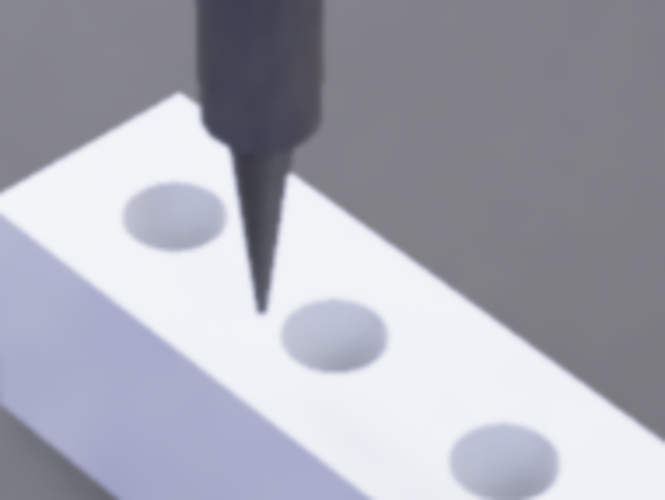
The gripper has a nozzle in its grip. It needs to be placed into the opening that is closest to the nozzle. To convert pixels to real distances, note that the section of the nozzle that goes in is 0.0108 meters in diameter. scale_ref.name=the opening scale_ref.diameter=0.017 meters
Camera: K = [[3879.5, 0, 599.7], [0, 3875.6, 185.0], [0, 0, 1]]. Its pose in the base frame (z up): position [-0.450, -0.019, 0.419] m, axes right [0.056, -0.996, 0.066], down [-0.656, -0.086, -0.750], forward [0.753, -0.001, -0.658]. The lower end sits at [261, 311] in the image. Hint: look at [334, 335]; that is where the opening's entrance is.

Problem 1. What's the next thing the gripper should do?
Move the nozzle 11 mm right and 5 mm away from the camera. Then push it straight in.

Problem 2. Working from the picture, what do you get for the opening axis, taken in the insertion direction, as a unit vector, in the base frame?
[0.00, 0.00, -1.00]

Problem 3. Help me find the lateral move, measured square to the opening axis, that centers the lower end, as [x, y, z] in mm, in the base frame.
[6.1, -10.5, 0.0]

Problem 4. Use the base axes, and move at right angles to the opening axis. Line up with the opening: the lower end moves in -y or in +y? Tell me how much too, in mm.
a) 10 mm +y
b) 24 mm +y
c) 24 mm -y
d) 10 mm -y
d

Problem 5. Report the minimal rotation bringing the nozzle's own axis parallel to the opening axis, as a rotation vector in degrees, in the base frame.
[1, 1, 0]

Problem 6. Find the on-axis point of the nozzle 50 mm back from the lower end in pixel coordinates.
[259, 54]

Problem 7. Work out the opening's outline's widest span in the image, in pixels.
111 px

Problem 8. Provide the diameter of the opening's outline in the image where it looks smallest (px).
76 px

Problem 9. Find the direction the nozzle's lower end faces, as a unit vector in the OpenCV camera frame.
[-0.05, 0.74, 0.67]

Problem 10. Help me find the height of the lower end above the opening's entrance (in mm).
9 mm

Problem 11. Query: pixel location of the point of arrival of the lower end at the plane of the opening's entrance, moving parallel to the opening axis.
[261, 357]

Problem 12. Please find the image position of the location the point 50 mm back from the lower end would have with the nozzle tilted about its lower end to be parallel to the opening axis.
[264, 52]
